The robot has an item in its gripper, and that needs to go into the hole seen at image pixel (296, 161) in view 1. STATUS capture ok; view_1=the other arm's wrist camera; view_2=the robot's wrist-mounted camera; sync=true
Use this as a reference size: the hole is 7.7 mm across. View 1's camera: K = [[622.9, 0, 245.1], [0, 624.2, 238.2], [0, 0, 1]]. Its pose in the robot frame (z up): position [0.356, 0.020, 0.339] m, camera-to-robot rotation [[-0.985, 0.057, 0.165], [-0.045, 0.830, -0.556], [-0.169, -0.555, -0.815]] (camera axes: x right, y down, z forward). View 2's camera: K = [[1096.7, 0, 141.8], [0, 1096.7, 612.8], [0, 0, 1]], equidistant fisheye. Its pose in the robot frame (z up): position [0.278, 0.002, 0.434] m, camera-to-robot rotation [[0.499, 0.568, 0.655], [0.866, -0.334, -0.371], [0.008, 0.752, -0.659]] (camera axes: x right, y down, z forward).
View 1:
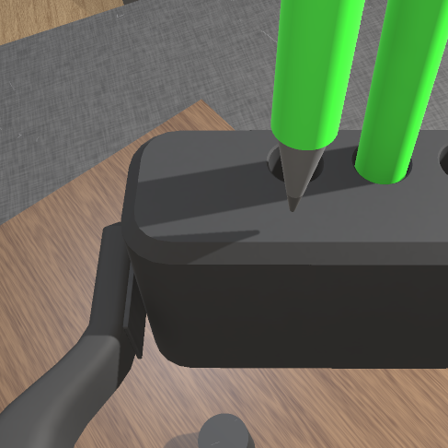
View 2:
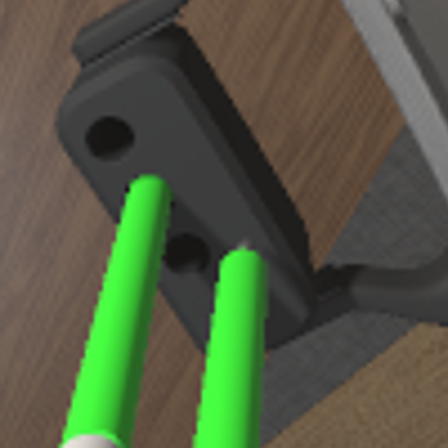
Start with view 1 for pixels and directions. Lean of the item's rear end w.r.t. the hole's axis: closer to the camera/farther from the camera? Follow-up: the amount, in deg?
1° farther
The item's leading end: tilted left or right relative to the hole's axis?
Left
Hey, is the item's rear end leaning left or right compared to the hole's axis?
Right
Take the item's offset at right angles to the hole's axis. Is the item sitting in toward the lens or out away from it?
in
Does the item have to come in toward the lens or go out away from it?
out
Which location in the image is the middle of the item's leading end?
(292, 209)
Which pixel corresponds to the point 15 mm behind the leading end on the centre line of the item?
(305, 120)
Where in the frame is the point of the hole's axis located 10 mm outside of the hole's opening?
(300, 107)
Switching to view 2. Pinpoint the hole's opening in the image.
(186, 255)
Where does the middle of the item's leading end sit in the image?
(246, 239)
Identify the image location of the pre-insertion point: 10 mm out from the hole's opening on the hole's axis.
(183, 279)
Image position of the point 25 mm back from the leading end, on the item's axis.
(241, 298)
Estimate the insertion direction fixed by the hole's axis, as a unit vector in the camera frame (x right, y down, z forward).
[0.08, -0.66, 0.75]
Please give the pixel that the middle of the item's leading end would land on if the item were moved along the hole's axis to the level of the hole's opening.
(246, 231)
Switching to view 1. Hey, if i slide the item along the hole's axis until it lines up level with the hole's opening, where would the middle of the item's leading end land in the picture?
(291, 225)
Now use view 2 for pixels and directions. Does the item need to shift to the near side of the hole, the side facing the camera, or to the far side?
far
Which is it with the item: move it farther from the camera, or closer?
Move it farther from the camera, 4.9 mm.
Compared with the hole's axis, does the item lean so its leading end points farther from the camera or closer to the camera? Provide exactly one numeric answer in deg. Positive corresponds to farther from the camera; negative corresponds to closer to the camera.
1
